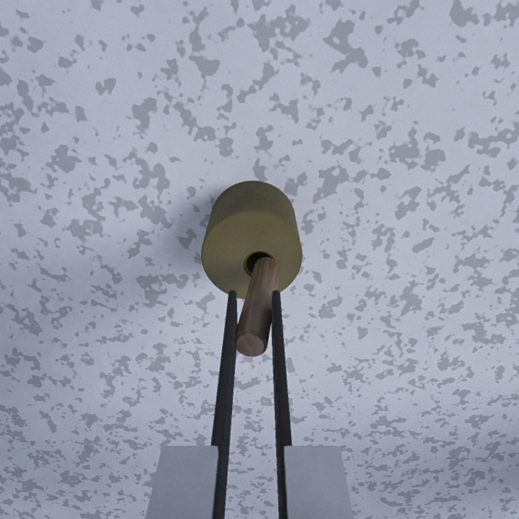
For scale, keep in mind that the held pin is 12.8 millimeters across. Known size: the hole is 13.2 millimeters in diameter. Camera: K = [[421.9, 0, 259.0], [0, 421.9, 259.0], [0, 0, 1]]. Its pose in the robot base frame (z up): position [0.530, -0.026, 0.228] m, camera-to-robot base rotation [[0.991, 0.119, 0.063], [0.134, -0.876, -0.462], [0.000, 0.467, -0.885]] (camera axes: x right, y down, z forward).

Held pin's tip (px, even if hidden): (267, 267)
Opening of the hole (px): (259, 265)
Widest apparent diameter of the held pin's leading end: 21 px
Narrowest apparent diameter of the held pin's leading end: 18 px
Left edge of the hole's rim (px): (246, 265)
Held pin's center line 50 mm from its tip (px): (253, 327)
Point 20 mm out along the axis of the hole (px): (259, 286)
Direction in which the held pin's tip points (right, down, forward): [0.12, -0.45, 0.88]
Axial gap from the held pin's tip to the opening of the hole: 0.8 mm
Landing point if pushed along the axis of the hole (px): (267, 266)
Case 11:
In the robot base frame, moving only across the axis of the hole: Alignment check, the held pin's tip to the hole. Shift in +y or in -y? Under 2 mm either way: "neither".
neither
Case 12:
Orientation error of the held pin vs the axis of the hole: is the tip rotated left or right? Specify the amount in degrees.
Right, 7°
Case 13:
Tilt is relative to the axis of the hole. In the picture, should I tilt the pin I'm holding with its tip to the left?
Yes
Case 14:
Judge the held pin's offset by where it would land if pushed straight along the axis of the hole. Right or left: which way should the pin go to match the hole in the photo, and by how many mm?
Left, 3.9 mm
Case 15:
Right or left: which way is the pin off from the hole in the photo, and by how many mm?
Right, 3.9 mm
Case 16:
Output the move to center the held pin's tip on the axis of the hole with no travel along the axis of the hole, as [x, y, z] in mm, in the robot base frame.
[-4.0, 0.4, 0.0]
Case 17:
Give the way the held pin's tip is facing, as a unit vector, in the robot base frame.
[0.12, 0.00, -0.99]
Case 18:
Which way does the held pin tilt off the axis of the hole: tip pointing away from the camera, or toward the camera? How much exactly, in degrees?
Away, 1°
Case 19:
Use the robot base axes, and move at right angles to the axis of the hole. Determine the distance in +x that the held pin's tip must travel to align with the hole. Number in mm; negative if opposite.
-4.0
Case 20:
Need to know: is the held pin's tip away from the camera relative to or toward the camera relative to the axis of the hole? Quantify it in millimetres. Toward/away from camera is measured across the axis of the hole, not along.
Away, 1.0 mm
